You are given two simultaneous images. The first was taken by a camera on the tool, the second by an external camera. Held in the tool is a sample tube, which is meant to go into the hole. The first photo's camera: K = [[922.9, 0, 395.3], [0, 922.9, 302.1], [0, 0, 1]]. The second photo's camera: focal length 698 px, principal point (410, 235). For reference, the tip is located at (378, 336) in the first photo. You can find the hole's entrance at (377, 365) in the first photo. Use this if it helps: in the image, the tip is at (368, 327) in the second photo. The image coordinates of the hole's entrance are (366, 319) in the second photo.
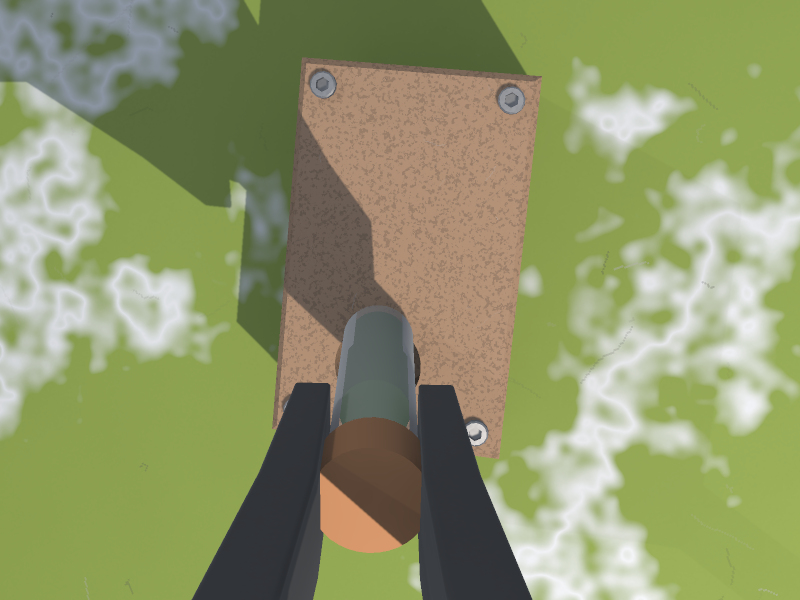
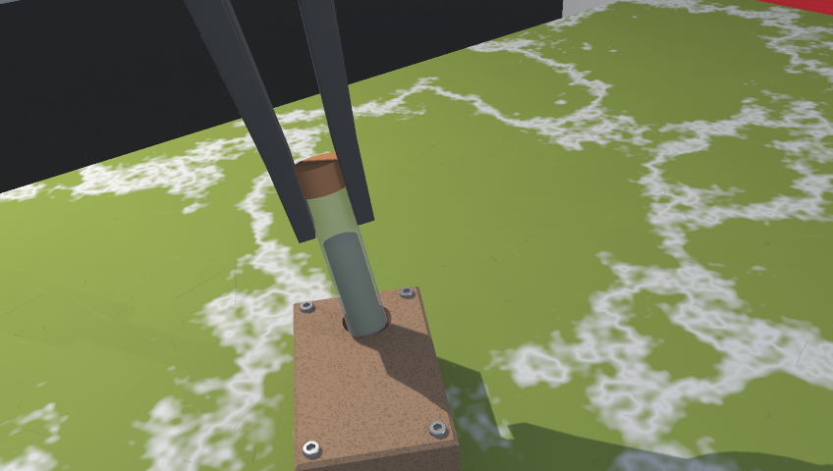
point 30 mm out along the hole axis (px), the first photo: (351, 395)
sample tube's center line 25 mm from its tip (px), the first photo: (376, 386)
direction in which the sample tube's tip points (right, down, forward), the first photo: [0.00, -0.34, 0.94]
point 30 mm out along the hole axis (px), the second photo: (358, 254)
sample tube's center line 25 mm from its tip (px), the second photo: (349, 267)
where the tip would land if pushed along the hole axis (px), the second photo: (369, 331)
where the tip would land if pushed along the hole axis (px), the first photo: (379, 334)
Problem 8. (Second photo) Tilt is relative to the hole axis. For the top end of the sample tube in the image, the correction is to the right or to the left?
right
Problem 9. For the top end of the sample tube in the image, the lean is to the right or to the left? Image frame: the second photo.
left
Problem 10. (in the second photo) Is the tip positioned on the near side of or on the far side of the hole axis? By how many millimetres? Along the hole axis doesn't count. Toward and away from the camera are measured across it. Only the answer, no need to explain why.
near side, 6.7 mm
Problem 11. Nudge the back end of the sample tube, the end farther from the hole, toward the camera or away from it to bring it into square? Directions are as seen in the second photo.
Toward the camera
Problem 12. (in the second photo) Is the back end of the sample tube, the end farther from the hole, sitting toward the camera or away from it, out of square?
Away from it
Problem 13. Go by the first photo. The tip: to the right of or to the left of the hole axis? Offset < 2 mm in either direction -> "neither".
neither
